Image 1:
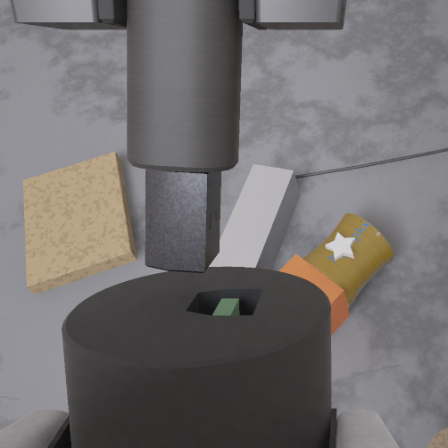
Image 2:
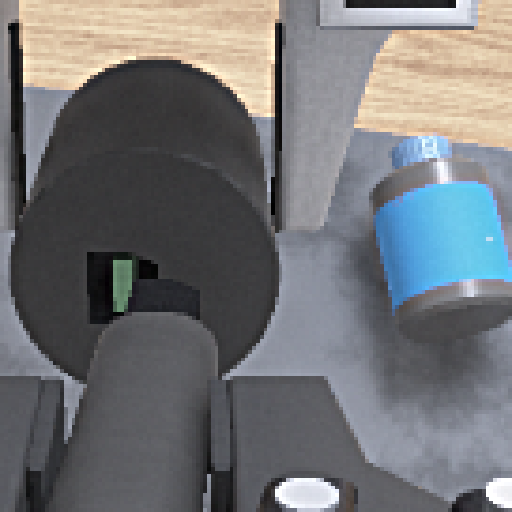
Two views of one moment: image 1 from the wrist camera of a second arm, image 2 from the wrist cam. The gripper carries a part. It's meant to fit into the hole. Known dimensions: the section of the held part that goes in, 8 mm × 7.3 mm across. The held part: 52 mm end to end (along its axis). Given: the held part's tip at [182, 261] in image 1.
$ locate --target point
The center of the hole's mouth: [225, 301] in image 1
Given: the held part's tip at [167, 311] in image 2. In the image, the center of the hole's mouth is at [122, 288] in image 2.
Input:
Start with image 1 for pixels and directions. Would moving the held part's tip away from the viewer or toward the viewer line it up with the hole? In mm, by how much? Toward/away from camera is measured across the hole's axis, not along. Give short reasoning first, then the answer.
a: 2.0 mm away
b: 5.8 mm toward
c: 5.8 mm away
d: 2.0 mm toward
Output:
Image 1: tip at [182, 261], hole at [225, 301]
Image 2: tip at [167, 311], hole at [122, 288]
Let g be the gap along the axis, d the offset away from image 1's camera, and s the offset to the right in image 1
s ≈ -4.9 mm
In image 1 it looks 5.1 mm out along the axis: 0.94 g + 0.35 d + 0.01 s = 5.1
In image 2 it looks 1.9 mm out along the axis: 0.39 g + 0.86 d + 0.34 s = 1.9
Solving: g = 4.7 mm, d = 2.0 mm
So: d
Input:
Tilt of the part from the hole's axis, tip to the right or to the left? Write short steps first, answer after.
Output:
Tip at [182, 261]
30 mm back along its center line: [186, 8]
If it were straight, that would be at [170, 7]
The difference has a component of 16.6 px to the right
At about 9.11 px/mm, that's 16.6 / 9.11 = 1.8 mm
Its rear end leans asin(1.8 / 30) = 3° that way, so its tip points to the left
So: Left
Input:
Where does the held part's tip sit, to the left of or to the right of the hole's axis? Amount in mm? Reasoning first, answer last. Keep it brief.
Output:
Tip at [182, 261], hole at [225, 301]
Gap along the axis ≈ 4.8 mm
Pushed straight in, it lands at [184, 299]
Its miss has a component of 40.7 px to the left
Scale that way ≈ 8.39 px/mm
Offset = 40.7 / 8.39 = 4.9 mm
So: Left, 4.9 mm
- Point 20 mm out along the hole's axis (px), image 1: [219, 138]
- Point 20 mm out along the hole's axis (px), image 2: [113, 364]
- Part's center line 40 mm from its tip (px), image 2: [129, 502]
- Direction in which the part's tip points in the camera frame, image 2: [0.06, -0.40, 0.92]
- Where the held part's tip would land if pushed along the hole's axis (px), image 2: [168, 295]
